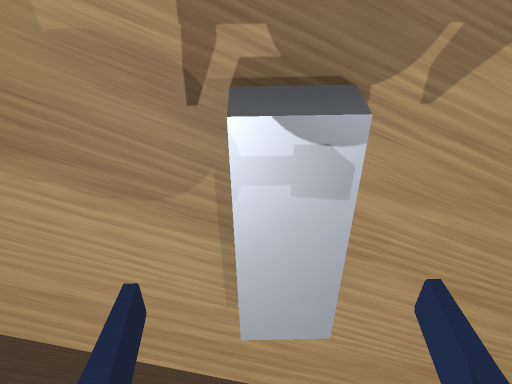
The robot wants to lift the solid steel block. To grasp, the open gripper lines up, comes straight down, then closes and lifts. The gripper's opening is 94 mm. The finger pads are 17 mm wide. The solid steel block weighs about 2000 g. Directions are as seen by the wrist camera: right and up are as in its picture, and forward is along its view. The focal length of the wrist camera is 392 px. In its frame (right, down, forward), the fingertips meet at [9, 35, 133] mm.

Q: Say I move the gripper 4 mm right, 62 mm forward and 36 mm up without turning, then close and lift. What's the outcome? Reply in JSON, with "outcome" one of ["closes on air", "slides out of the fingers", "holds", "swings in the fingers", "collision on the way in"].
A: {"outcome": "swings in the fingers"}

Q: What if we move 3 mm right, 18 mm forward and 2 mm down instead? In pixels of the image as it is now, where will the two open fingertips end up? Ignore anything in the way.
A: [163, 290] and [407, 287]

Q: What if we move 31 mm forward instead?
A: [164, 277] and [388, 274]

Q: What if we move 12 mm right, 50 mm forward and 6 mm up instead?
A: [199, 256] and [400, 253]

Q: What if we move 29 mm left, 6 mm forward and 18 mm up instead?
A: [64, 242] and [330, 239]

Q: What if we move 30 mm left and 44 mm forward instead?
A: [103, 271] and [312, 268]

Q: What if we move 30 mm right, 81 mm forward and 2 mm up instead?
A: [241, 253] and [413, 251]

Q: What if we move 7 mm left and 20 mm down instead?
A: [123, 357] and [400, 352]
